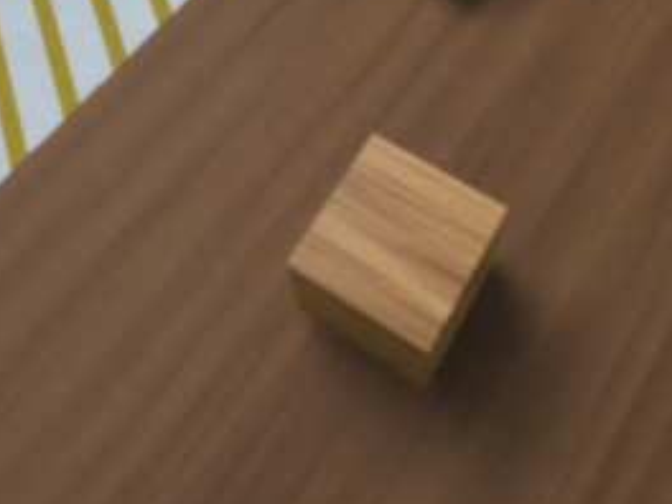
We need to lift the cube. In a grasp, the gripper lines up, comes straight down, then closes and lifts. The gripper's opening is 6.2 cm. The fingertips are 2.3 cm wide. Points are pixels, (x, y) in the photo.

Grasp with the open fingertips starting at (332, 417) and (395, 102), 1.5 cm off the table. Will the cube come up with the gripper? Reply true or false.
true
